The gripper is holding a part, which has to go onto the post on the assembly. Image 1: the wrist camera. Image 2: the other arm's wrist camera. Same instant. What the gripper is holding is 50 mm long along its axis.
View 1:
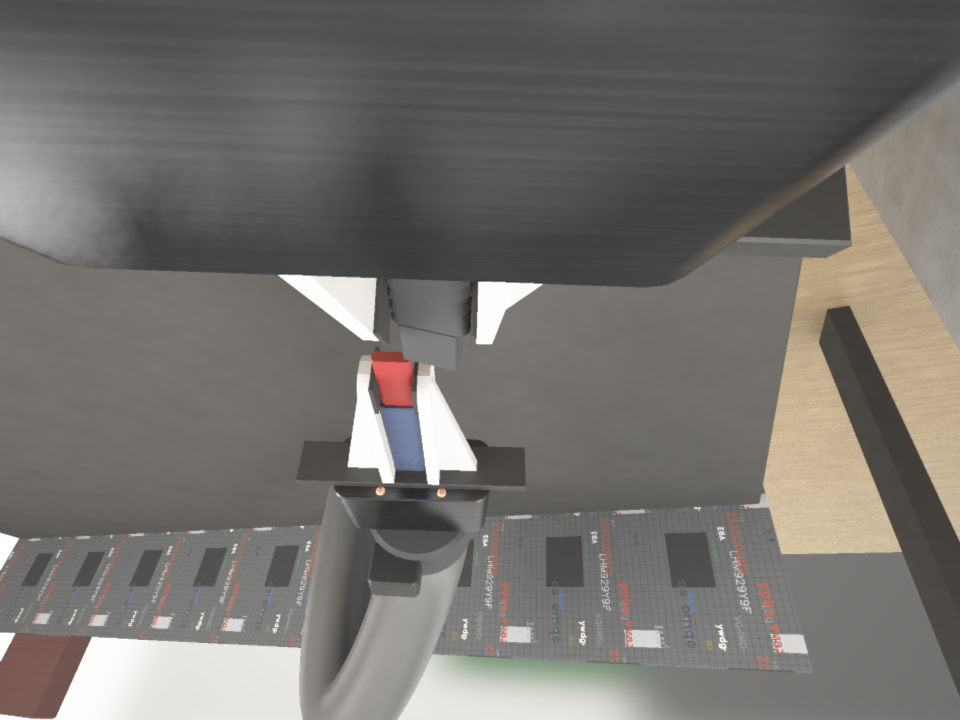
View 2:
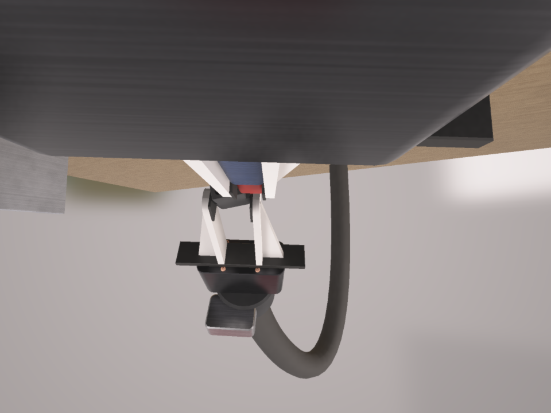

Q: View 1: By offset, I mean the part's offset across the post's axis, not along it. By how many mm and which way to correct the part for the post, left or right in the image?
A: 16 mm left
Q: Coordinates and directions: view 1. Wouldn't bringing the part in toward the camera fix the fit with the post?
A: No
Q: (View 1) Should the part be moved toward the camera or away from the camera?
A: away from the camera
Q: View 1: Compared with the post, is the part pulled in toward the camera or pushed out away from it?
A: Pulled in
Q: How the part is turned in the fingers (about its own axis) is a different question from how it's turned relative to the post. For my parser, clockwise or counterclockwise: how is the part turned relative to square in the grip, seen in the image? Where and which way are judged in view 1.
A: clockwise
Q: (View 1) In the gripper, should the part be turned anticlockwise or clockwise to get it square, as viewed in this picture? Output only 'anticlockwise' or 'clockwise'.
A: anticlockwise
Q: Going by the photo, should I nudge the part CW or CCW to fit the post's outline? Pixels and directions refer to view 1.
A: Nudge it 13° CCW.
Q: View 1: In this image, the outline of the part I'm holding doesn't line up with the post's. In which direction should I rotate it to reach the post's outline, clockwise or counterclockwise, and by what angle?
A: Counterclockwise, 13°.
